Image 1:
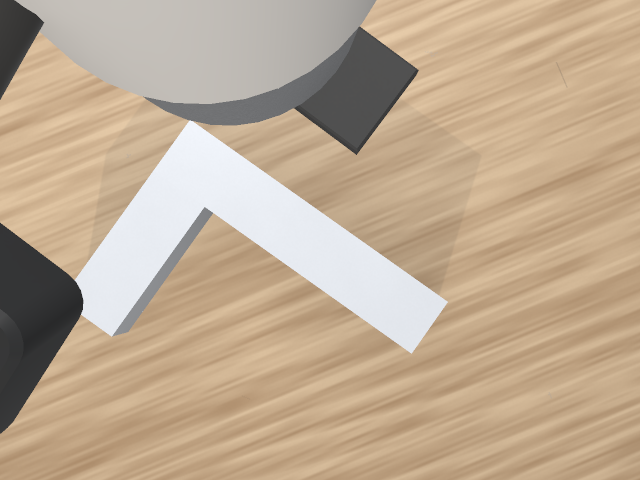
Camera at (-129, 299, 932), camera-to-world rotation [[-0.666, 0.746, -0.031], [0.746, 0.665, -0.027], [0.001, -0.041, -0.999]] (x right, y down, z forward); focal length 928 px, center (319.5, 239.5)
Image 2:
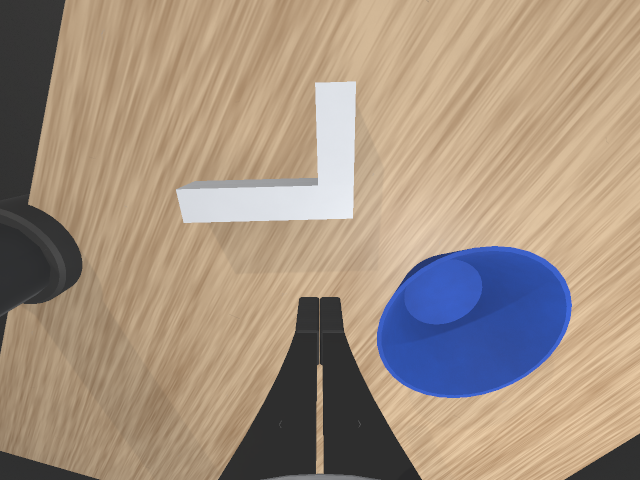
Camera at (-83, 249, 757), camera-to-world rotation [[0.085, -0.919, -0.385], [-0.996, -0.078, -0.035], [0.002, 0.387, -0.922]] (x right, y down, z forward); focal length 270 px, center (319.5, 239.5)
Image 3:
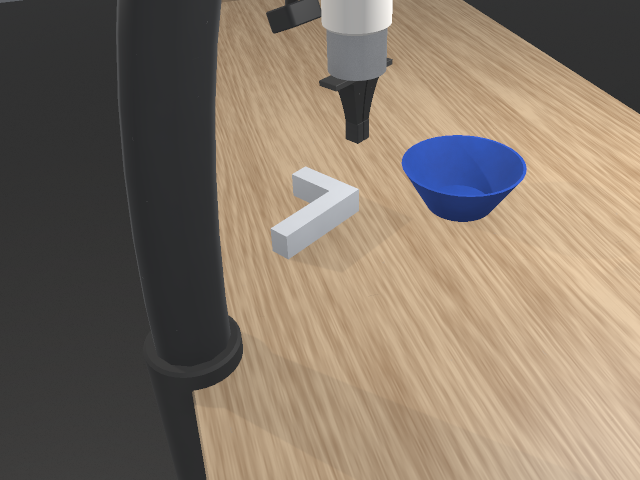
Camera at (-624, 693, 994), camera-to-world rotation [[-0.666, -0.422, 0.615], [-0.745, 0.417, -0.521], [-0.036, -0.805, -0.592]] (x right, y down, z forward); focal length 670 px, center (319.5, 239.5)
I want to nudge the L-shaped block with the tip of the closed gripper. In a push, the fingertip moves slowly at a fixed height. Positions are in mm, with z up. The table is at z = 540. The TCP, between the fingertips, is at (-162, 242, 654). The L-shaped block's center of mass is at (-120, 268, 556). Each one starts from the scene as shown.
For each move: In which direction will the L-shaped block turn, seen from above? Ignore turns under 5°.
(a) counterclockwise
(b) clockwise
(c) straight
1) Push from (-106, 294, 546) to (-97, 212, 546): b
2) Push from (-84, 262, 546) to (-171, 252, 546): b
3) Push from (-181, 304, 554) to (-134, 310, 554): b
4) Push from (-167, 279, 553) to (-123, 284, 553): b
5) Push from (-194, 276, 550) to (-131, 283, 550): b
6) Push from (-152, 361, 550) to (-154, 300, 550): a
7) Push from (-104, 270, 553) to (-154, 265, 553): c
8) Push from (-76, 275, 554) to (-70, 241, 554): b
